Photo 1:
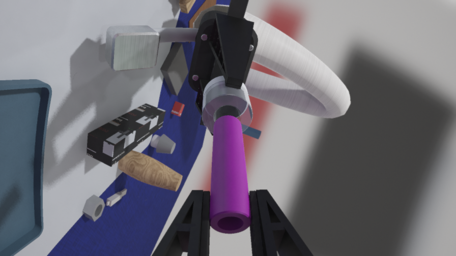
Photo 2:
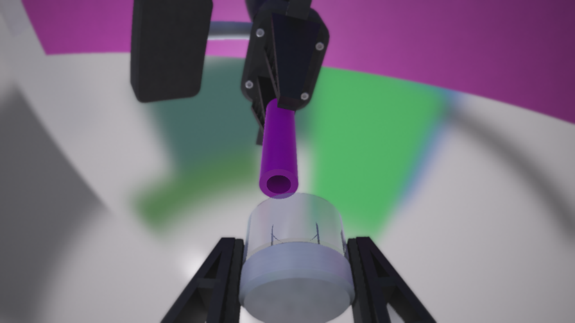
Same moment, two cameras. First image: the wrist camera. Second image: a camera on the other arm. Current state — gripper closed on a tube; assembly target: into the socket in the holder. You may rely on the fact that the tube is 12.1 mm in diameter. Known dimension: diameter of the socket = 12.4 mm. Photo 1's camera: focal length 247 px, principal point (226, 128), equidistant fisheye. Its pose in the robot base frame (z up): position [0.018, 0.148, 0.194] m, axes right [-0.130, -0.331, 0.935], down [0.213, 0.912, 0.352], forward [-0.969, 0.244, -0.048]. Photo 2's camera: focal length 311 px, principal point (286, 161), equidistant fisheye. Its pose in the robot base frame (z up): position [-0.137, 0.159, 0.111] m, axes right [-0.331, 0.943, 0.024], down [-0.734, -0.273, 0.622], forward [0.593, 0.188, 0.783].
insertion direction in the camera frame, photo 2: [0.00, 0.57, -0.82]
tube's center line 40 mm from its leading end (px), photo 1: (229, 200)
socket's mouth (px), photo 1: (227, 117)
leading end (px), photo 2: (278, 184)
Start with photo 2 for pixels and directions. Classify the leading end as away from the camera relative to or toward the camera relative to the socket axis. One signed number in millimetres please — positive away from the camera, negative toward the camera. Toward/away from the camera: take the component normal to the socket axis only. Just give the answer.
-2.0
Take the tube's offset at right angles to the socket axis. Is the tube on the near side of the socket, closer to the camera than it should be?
Yes
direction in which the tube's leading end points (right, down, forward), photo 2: [0.01, 0.60, -0.80]
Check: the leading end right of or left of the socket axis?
left
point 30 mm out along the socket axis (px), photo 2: (293, 163)
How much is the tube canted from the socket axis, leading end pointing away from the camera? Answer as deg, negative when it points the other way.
2
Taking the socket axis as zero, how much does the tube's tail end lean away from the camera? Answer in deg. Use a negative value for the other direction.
-2
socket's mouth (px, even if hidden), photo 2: (295, 227)
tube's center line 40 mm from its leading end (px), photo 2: (280, 119)
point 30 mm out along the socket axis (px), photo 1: (231, 157)
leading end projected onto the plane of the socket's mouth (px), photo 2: (277, 222)
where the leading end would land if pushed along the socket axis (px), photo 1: (225, 108)
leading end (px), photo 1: (227, 127)
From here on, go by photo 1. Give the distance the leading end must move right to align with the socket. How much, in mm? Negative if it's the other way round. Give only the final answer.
0.4
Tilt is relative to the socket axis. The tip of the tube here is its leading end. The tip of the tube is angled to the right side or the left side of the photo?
It is angled to the right side.
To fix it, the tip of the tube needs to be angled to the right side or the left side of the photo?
It needs to be angled to the left side.
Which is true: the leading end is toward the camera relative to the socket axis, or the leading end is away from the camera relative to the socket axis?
toward
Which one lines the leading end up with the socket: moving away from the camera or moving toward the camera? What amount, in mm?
away, 5.0 mm
